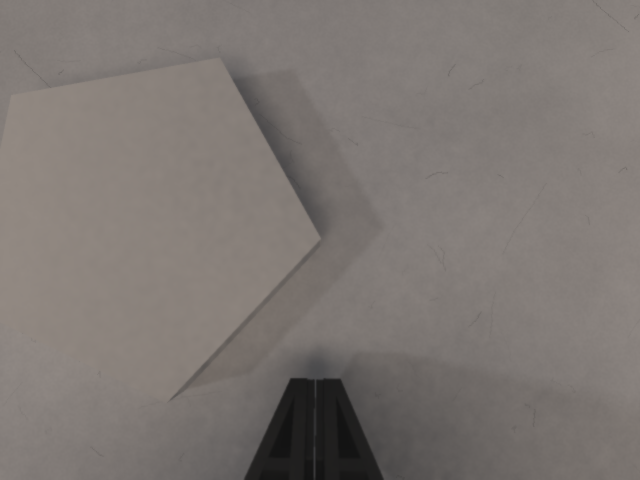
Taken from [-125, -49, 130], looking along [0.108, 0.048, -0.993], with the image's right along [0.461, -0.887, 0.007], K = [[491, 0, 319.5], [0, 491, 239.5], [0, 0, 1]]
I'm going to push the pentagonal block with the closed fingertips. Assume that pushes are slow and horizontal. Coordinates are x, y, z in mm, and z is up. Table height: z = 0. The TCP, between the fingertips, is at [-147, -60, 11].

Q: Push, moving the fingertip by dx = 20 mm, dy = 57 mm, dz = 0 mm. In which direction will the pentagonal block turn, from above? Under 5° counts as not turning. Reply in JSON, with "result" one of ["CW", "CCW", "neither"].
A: {"result": "neither"}

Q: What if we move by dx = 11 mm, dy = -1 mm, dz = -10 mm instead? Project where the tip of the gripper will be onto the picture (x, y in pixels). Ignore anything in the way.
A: [339, 357]
